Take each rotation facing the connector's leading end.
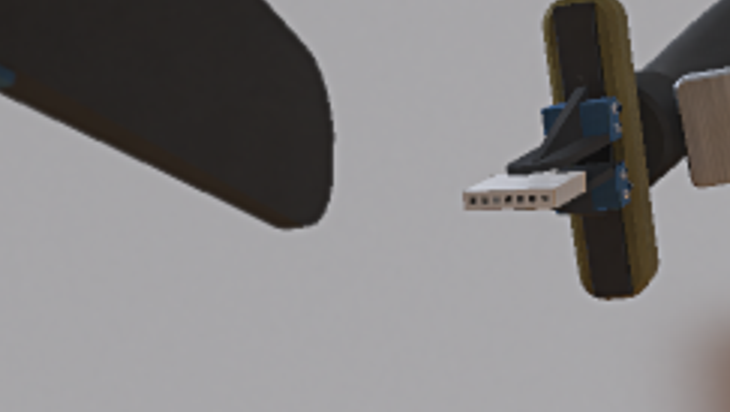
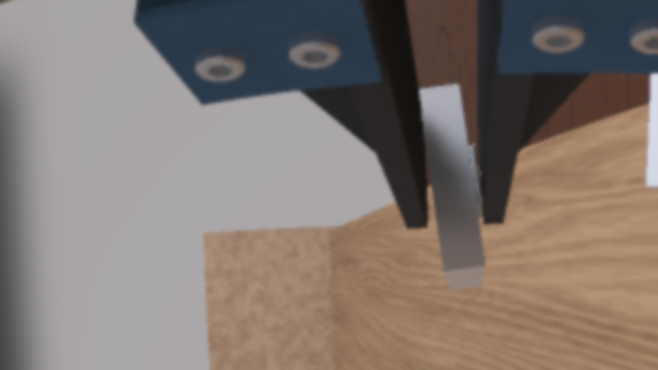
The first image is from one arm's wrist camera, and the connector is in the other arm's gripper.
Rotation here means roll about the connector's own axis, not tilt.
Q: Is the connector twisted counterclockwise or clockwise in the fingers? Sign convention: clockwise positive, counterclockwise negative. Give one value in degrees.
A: 5.0
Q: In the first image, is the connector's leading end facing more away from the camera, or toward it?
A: toward
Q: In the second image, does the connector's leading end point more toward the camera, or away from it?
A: away
